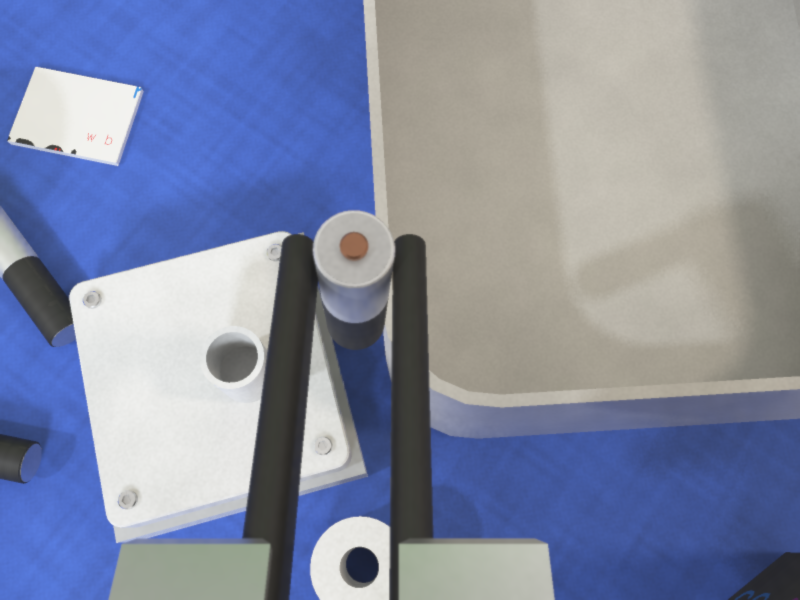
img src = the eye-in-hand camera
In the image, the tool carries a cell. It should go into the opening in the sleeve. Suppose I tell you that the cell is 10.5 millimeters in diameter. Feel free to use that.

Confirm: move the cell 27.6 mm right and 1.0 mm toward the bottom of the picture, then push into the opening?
Not yet. That move goes the wrong way. Tilt the cell's rear end 3° left and 2° toward the top of the picture, pivoting on its tip. Move the cell 27.6 mm left and 1.0 mm toward the bottom of the picture. Then guide it straight in.
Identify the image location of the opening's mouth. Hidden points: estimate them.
(231, 357)
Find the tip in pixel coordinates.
(355, 321)
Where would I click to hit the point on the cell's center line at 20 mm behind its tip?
(355, 294)
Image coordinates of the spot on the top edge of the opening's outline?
(233, 331)
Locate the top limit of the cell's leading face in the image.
(356, 294)
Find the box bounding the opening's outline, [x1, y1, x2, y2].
[206, 332, 257, 382]
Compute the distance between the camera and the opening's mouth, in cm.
17.5 cm
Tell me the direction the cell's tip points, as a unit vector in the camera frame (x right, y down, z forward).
[-0.05, 0.23, 0.97]
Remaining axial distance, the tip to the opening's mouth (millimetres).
25.7 mm
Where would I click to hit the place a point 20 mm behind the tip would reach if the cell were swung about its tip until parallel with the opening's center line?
(348, 289)
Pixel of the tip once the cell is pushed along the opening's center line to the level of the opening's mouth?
(362, 352)
